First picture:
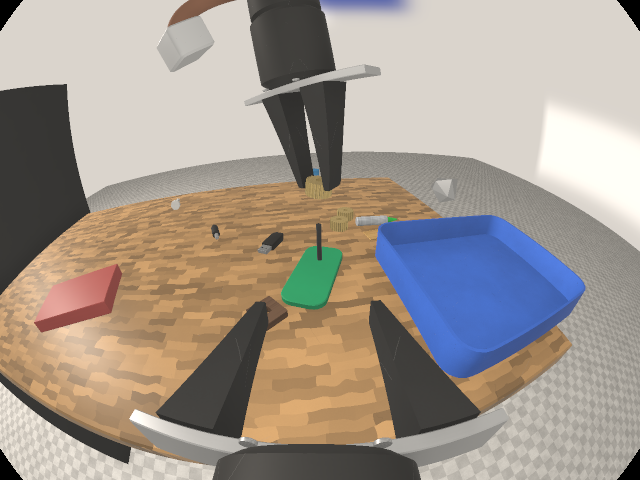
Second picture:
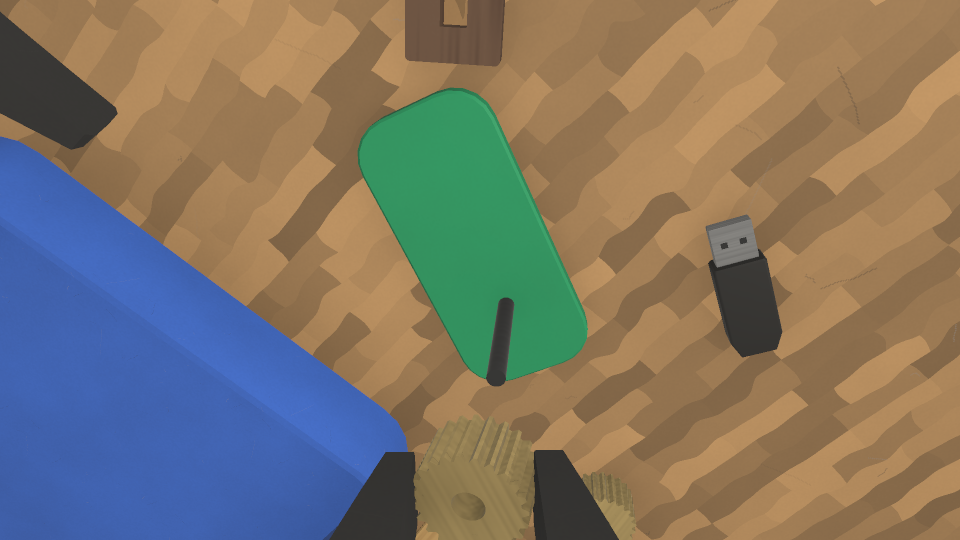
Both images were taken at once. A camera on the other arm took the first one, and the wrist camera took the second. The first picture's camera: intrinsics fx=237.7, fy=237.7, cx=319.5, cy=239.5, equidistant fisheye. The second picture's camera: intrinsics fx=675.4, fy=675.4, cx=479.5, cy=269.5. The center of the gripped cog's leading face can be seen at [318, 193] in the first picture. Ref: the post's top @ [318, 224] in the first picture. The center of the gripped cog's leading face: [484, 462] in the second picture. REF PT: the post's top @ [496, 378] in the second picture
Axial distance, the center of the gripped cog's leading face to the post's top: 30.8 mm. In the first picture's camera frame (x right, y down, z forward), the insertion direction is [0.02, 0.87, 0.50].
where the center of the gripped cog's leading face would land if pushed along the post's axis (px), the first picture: [319, 224]

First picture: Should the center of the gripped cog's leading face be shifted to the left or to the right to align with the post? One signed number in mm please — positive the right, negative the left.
-0.5
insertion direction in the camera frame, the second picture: [0.10, -0.41, 0.91]

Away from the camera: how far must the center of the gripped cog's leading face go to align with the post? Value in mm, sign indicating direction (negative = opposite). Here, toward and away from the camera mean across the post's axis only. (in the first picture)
-0.5
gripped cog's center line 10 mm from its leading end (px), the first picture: [319, 183]

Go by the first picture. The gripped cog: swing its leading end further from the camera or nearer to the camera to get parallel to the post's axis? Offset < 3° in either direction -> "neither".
nearer

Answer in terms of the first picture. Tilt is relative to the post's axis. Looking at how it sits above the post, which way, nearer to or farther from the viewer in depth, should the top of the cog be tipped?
Away from the viewer
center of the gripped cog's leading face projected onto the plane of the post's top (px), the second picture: [496, 380]
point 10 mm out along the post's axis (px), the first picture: [318, 214]
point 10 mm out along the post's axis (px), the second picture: [492, 401]

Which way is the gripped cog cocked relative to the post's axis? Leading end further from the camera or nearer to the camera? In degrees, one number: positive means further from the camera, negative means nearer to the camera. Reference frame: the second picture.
-1

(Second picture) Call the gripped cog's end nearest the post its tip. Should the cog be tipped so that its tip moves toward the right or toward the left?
Its tip should move toward the left.

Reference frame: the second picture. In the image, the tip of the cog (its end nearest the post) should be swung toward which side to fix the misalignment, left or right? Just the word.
left
